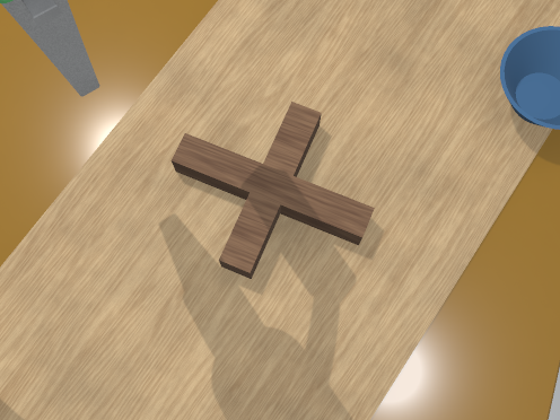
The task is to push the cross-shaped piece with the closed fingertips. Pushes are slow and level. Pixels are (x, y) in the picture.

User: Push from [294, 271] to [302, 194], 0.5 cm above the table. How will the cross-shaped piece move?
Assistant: It slides, and turns counterclockwise by about 20° (seen from above).
